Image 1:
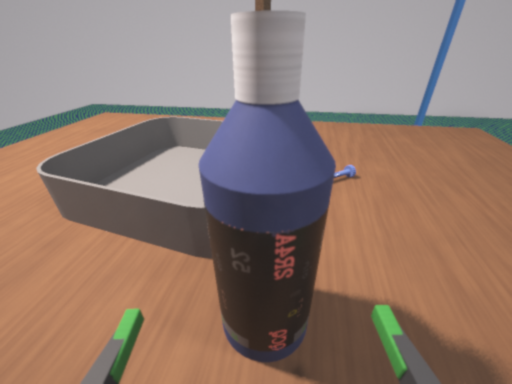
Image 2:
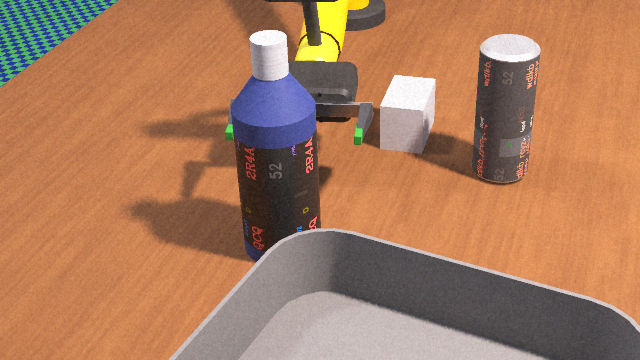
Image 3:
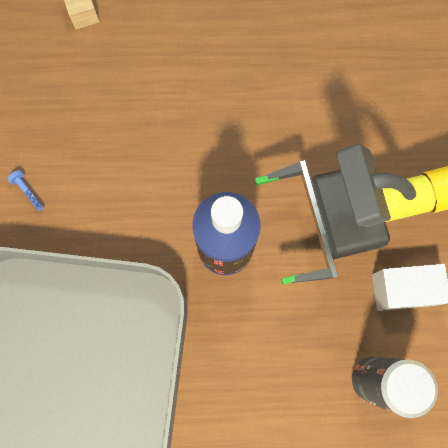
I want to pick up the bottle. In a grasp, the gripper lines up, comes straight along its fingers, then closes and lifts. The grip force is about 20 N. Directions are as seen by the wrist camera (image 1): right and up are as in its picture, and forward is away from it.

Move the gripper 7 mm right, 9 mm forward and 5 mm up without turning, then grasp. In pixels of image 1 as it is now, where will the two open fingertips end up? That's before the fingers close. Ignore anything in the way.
(164, 294) and (376, 291)

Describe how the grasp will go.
The fingers miss it, and close on air.
